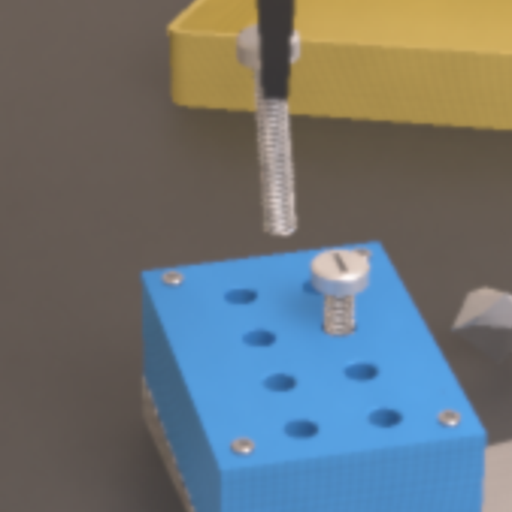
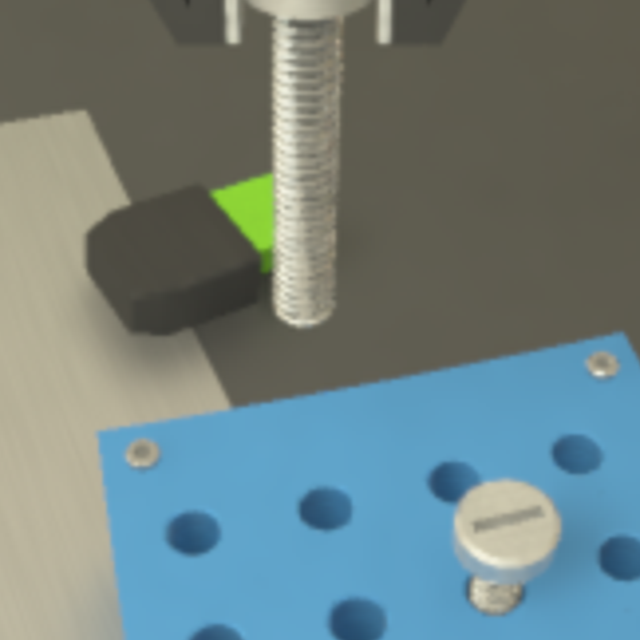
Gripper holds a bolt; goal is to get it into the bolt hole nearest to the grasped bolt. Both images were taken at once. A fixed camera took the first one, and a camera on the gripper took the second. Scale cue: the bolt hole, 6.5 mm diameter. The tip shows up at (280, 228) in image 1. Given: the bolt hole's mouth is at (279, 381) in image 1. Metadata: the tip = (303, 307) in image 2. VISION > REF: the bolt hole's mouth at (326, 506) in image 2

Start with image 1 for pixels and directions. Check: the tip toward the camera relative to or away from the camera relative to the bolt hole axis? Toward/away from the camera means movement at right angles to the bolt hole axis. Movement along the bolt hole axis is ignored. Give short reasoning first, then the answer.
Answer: Image 1: tip at (280, 228), bolt hole at (279, 381)
Image 2: tip at (303, 307), bolt hole at (326, 506)
Let g be the gap along the axis, d the offset away from image 1's camera, and s the offset to the right in image 1
s ≈ 0.0 mm
In image 1 it looks 28.6 mm out along the axis: 0.83 g + 0.56 d = 28.6
In image 2 it looks -1.6 mm across the axis (right is positive): 1.0 d - 0.05 s = -1.6
Solving: g = 35.5 mm, d = -1.6 mm
So: Toward

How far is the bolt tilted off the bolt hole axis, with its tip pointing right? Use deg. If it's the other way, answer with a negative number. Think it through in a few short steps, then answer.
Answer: Tip at (280, 228)
20 mm back along its center line: (273, 133)
If it were straight, that would be at (280, 135)
The difference has a component of 6.8 px left
At about 5.48 px/mm, that's 6.8 / 5.48 = 1.2 mm
Its rear end leans asin(1.2 / 20) = 3° that way, so its tip points right
So: 3

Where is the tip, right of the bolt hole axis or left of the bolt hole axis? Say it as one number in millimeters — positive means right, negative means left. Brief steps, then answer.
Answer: Tip at (280, 228), bolt hole at (279, 381)
Gap along the axis ≈ 35.5 mm
Pushed straight in, it lands at (279, 385)
Its miss has a component of 0.0 px right
Scale that way ≈ 5.17 px/mm
Offset = 0.0 / 5.17 = 0.0 mm
So: 0.0

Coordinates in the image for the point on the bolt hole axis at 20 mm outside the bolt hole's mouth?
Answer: (279, 294)

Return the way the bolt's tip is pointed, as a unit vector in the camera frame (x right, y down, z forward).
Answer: [0.09, 0.87, 0.49]

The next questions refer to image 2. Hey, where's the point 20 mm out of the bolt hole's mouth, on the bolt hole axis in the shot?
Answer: (322, 404)

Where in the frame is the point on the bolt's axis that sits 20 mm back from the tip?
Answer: (305, 142)

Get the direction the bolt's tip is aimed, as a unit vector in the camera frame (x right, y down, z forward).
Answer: [-0.03, 0.82, 0.57]

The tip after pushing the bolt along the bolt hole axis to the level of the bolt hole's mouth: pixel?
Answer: (313, 506)

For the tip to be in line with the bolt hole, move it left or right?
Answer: Right

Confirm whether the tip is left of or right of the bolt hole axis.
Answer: Left

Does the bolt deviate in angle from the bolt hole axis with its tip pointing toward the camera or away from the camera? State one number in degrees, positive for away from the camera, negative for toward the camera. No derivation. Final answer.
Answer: -3
